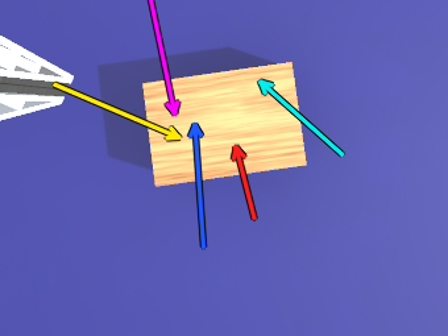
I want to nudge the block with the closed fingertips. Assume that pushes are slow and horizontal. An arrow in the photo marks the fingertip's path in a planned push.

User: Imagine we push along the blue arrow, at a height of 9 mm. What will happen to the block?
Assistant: It slides, and turns clockwise by about 40° (seen from above).
